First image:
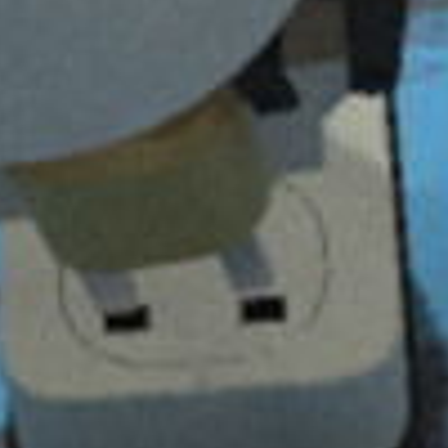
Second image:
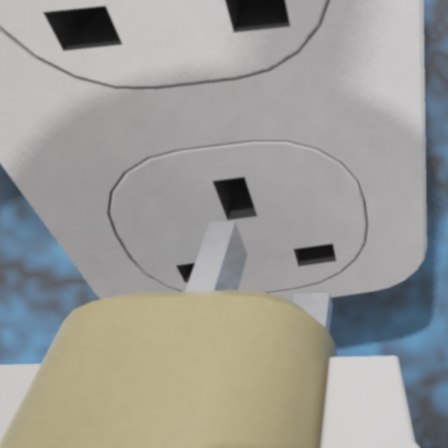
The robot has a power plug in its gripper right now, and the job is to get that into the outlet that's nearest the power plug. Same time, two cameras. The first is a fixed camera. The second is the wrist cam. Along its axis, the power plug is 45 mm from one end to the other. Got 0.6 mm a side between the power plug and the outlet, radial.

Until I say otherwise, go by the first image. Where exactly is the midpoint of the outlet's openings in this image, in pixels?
[192, 266]

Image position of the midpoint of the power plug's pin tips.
[184, 244]

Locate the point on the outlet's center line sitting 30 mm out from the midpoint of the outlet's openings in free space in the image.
[174, 153]

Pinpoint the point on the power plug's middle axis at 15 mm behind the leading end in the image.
[161, 189]

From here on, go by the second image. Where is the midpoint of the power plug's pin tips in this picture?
[241, 265]

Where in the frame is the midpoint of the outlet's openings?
[246, 229]

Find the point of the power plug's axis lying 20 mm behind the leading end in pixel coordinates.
[212, 374]

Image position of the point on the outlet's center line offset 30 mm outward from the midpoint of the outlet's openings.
[233, 382]

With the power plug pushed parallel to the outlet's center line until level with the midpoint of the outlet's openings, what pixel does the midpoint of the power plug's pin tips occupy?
[244, 233]

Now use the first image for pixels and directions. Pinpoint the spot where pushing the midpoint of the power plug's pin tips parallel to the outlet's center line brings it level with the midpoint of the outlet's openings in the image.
[189, 271]

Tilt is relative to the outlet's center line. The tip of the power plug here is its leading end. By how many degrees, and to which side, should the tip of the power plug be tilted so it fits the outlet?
8.5° to the left

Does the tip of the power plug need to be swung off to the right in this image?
No.

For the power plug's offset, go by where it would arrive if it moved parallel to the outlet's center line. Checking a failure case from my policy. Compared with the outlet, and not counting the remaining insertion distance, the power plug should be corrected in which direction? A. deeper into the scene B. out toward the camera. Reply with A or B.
A

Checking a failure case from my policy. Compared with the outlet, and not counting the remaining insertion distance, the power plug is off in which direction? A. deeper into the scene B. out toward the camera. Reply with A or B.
B
